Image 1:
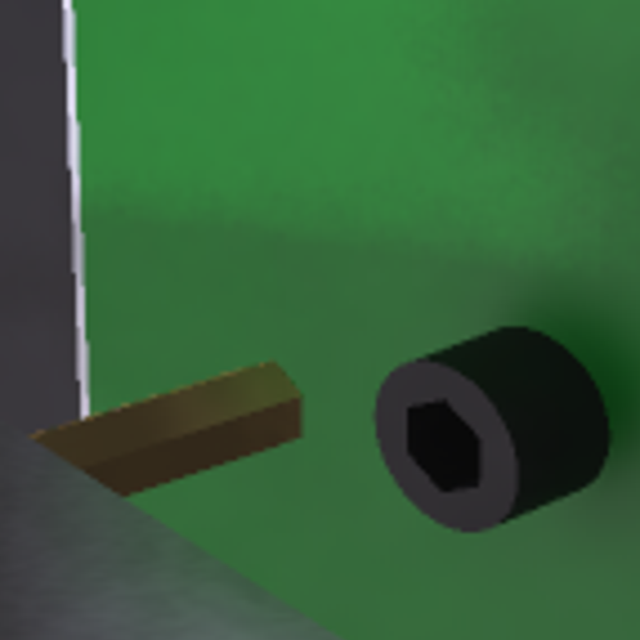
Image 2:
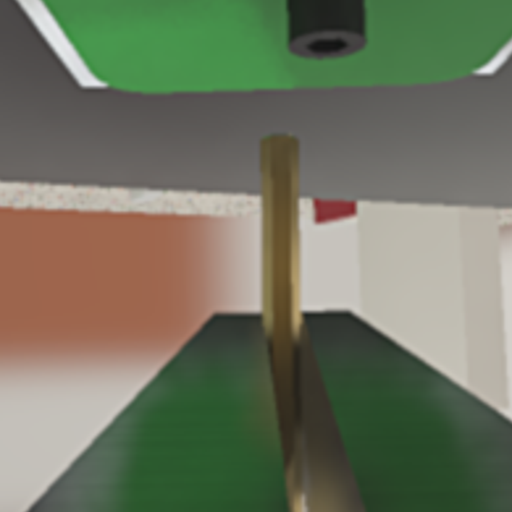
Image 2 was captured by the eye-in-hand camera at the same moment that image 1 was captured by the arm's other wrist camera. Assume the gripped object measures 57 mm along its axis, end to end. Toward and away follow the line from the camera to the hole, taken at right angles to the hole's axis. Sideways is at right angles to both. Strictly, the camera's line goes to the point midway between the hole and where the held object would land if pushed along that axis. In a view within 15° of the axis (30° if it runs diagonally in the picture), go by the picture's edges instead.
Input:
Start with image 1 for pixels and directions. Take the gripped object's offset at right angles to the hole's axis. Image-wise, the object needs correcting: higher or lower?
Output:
Lower
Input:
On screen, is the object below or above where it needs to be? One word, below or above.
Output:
above
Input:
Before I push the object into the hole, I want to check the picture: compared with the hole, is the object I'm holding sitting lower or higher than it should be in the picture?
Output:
higher
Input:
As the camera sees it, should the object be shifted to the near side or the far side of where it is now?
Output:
the far side
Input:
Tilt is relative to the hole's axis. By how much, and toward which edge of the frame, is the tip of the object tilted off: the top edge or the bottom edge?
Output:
2° toward the bottom edge
